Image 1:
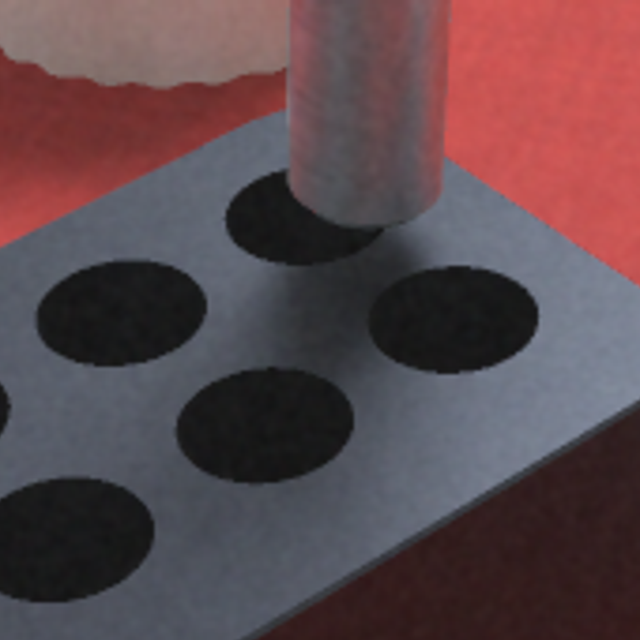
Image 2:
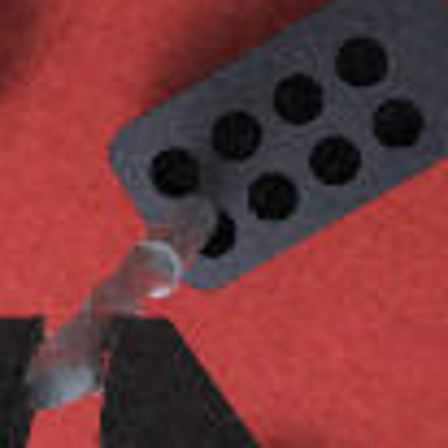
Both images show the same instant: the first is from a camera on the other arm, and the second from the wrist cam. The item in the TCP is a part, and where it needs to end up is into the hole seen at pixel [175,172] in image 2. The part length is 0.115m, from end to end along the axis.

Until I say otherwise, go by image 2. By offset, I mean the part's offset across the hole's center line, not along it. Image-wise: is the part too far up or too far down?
Too far down

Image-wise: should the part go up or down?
Up

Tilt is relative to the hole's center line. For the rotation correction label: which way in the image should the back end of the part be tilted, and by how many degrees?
Right, 7°

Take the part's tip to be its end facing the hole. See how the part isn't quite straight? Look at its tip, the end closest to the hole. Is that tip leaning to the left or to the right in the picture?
Right

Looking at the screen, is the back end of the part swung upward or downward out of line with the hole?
downward

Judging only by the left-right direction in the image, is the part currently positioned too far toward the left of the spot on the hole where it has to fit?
No

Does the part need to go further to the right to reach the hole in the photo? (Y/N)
N
